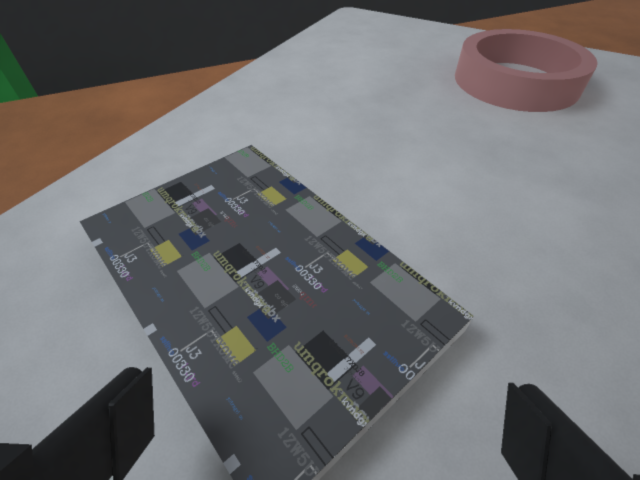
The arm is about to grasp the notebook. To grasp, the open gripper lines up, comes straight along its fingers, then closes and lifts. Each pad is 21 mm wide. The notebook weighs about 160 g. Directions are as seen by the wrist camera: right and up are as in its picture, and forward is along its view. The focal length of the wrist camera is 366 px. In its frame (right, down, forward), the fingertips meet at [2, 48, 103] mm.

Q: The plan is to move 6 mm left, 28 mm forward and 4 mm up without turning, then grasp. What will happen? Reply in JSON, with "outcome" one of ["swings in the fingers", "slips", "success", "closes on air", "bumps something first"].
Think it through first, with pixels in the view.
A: Open fingertips: [171, 357] and [446, 368]
Their height above the table: 12 mm
Way in: a finger hits the notebook at [166, 364].
Answer: {"outcome": "bumps something first"}
